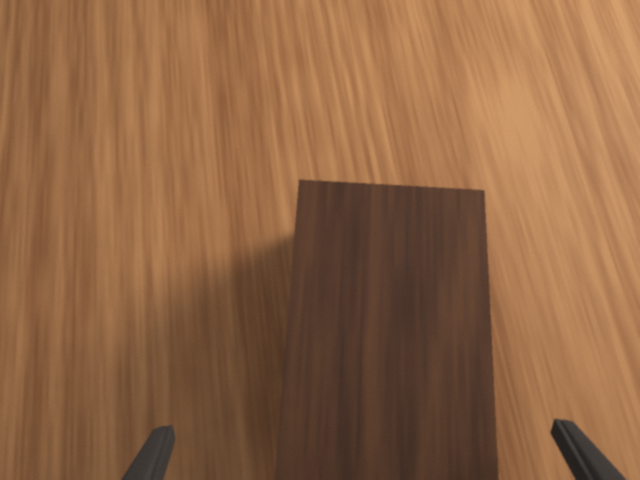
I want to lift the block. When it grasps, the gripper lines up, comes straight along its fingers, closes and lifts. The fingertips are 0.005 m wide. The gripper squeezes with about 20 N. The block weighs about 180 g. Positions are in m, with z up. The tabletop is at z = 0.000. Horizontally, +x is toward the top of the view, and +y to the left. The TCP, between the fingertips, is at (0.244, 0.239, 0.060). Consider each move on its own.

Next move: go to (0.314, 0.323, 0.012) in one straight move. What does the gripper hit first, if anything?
The block

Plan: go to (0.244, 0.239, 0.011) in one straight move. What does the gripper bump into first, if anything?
Nothing

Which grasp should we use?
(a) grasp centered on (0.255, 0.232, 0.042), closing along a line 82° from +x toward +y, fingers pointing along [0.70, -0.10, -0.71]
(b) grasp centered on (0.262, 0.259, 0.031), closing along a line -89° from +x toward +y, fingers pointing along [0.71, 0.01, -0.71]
(a)

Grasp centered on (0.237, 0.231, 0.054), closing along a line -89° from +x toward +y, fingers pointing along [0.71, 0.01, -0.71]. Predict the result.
The fingers miss it, and close on air.

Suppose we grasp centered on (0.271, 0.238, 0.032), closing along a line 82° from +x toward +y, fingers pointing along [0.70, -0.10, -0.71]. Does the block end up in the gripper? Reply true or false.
true

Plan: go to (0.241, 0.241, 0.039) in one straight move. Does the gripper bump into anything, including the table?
No.

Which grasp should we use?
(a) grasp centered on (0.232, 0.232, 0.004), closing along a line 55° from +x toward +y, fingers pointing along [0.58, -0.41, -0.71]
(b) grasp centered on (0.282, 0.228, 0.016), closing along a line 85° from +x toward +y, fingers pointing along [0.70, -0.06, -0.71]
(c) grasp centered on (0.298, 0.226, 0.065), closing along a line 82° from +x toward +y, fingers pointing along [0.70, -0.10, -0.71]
(b)

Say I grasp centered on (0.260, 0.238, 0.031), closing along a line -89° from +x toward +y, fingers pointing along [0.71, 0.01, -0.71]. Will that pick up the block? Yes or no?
Yes

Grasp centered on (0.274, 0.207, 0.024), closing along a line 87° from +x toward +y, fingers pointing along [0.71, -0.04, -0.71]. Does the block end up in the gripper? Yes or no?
No

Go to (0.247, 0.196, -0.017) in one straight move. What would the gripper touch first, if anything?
The block

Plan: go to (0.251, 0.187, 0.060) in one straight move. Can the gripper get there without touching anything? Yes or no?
Yes

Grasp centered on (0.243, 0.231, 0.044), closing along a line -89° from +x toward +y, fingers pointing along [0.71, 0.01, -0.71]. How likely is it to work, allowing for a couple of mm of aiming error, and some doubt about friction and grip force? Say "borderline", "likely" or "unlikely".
likely
